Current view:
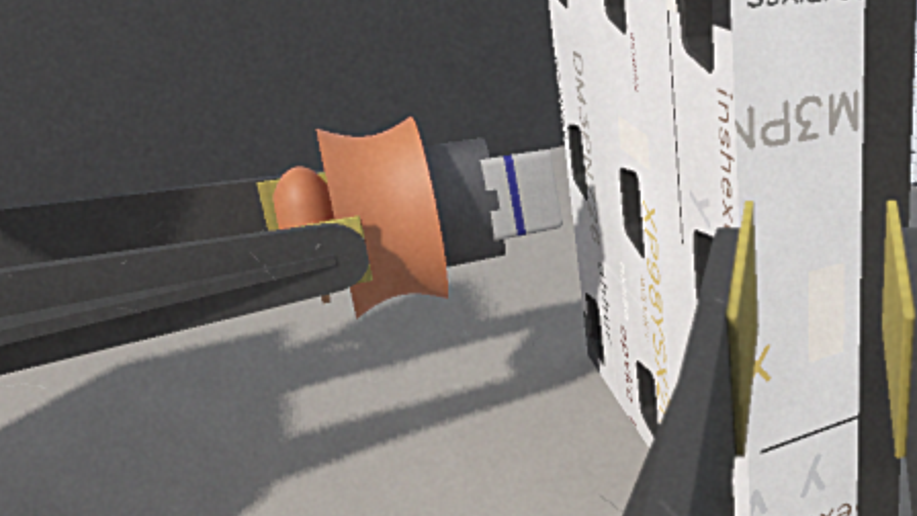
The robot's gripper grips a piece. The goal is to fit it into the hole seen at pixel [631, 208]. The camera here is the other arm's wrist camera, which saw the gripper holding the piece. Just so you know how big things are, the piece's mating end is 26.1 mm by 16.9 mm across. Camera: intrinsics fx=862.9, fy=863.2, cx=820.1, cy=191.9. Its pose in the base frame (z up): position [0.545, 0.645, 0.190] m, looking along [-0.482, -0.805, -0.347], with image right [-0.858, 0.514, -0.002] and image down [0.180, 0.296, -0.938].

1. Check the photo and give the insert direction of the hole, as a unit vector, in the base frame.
[-1.00, 0.00, 0.00]

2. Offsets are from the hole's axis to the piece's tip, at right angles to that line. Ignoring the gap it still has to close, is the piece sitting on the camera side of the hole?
No

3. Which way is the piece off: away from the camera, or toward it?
away

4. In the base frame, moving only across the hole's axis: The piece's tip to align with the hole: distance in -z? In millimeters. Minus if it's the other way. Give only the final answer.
0.2

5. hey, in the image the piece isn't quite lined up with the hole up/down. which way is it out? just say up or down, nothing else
up

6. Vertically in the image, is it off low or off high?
High

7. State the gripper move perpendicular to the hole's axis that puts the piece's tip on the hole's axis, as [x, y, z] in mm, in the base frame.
[0.0, 32.7, -0.2]

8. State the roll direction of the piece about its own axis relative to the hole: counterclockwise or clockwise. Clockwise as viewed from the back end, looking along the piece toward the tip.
counterclockwise

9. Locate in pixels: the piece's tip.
(551, 187)

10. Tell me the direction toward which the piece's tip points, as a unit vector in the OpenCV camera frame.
[0.86, -0.18, 0.48]

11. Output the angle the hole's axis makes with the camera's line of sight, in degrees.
73.5°

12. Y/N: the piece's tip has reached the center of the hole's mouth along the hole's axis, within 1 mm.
no

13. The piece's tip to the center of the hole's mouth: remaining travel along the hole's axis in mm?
16.3 mm

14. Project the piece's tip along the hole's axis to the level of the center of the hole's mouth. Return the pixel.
(599, 178)

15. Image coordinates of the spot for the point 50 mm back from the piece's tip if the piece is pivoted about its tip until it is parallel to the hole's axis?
(387, 216)
